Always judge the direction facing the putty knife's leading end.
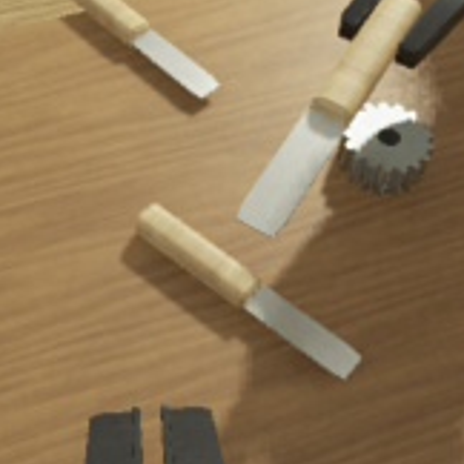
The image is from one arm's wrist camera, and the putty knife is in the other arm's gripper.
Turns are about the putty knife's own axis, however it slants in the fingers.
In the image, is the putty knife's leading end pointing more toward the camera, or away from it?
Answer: Toward
